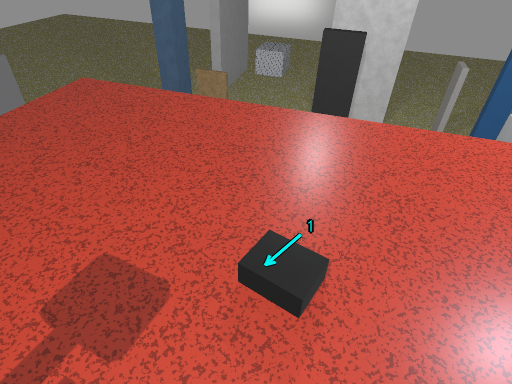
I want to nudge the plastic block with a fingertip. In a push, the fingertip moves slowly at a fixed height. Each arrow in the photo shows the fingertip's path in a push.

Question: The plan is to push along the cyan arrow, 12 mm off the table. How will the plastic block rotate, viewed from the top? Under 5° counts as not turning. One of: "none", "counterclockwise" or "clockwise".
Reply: counterclockwise
